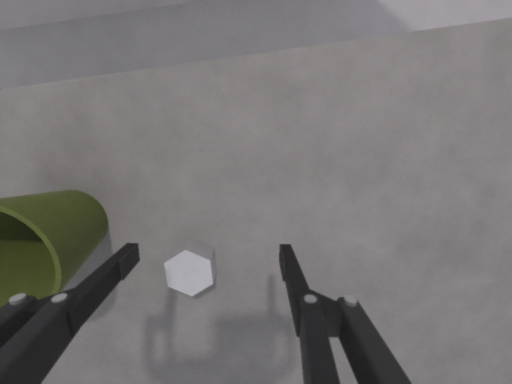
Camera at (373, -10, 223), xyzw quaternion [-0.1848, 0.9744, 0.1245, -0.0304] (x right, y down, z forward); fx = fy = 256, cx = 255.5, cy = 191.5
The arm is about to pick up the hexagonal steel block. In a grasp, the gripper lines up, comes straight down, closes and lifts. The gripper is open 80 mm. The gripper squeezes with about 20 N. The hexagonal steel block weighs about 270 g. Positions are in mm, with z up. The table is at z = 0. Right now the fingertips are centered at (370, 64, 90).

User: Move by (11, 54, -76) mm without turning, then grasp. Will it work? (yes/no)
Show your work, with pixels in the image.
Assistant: Open fingertips: (147, 258) and (236, 258)
Their height above the table: 14 mm
Way in: clear.
The fingers overlap it by 11 mm from their tips.
Width at the pads: 39 mm
Once gripped, the pads press on it head-on.
Weight: about 270 g
Center of mass: (192, 265), 9 mm horizontally from the middle of where it's gripped
The pads can hold that.
Answer: yes

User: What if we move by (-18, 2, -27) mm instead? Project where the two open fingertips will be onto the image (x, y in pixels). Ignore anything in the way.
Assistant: (181, 244) and (297, 245)

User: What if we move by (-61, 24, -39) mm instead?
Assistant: (230, 280) and (334, 280)
